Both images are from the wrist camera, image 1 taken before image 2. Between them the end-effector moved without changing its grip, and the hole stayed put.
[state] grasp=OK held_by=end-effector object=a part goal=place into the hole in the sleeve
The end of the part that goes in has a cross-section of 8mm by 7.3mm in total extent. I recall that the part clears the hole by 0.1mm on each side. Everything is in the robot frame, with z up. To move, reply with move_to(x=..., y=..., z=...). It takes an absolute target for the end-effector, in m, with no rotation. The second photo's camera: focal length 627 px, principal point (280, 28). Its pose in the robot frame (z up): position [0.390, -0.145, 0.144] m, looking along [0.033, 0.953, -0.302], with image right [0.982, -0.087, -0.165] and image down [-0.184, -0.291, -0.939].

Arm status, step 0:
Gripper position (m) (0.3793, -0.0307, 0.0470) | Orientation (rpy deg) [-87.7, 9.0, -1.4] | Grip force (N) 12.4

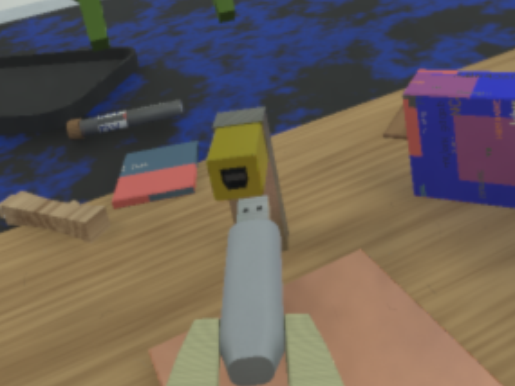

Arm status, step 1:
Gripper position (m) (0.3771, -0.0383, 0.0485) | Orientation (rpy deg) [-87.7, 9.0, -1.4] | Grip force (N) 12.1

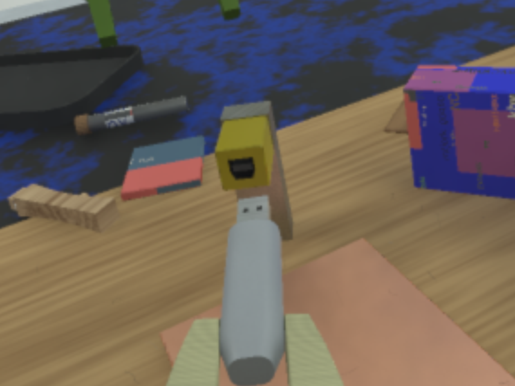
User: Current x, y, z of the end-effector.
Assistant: (0.3771, -0.0383, 0.0485)
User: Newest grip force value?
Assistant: 12.1 N
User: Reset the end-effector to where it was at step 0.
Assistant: move_to(x=0.3793, y=-0.0307, z=0.0470)
